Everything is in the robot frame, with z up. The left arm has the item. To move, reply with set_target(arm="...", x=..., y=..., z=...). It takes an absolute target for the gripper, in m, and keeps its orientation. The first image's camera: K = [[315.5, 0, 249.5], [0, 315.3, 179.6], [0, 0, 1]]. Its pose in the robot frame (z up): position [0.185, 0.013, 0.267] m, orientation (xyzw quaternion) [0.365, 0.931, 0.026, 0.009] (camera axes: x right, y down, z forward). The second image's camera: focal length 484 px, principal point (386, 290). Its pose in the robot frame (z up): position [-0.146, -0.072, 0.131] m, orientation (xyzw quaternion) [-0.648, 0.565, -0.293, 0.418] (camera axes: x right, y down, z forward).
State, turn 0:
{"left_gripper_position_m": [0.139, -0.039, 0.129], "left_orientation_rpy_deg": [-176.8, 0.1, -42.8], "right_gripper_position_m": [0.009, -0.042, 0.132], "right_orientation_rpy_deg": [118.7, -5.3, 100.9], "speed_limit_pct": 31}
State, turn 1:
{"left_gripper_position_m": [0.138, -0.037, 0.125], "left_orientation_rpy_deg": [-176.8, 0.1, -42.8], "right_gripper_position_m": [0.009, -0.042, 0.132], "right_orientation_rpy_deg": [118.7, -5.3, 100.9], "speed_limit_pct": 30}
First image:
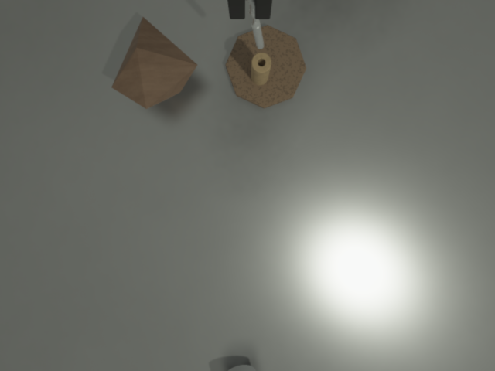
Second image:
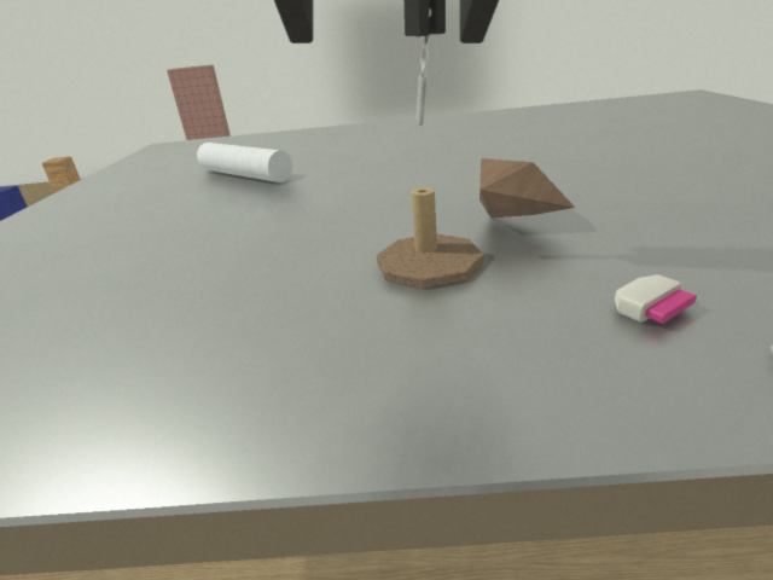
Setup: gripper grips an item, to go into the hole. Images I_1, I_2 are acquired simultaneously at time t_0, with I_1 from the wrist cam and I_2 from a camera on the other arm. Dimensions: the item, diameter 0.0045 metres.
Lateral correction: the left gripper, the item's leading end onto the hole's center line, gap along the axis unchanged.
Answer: set_target(arm="left", x=0.135, y=-0.037, z=0.125)

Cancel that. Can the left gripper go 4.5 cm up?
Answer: set_target(arm="left", x=0.138, y=-0.037, z=0.170)
